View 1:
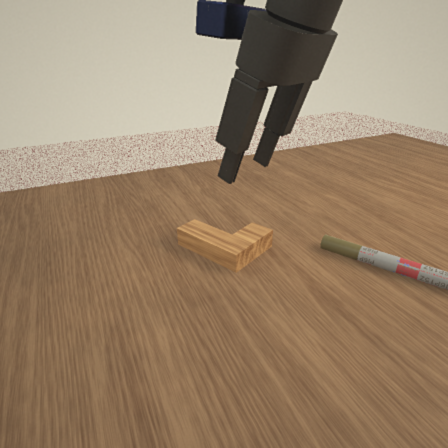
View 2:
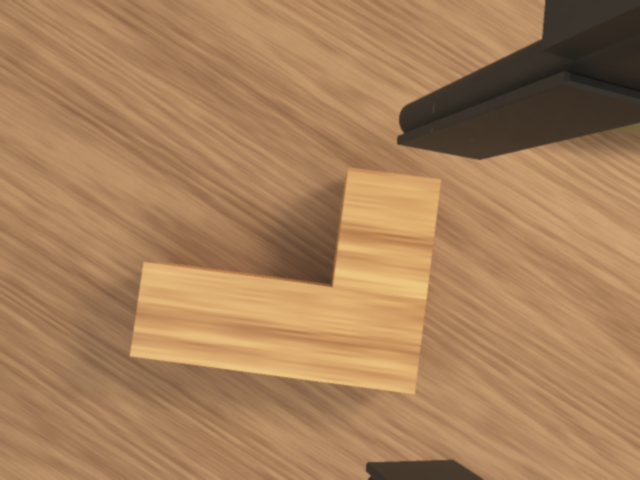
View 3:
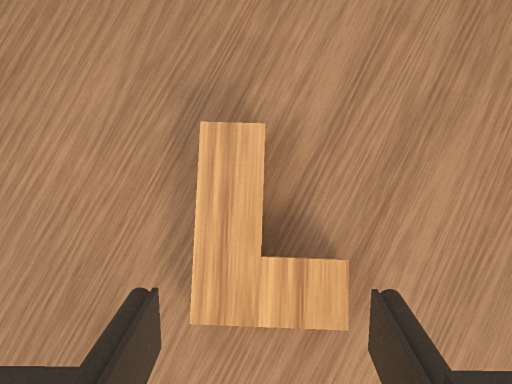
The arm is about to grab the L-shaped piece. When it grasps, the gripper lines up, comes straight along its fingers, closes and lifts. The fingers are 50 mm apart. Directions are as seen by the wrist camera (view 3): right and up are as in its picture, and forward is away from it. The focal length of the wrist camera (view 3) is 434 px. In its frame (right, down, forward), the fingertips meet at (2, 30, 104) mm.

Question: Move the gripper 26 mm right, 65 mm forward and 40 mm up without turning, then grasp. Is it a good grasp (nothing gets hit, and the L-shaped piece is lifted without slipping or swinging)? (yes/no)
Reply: no

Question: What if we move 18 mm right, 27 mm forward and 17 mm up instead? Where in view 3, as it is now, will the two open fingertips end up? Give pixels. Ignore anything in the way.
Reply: (240, 235) and (406, 236)

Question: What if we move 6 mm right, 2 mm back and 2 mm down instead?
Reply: (185, 330) and (399, 332)

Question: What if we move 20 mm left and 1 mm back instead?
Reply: (78, 318) and (287, 320)

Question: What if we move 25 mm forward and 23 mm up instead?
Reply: (179, 217) and (346, 217)
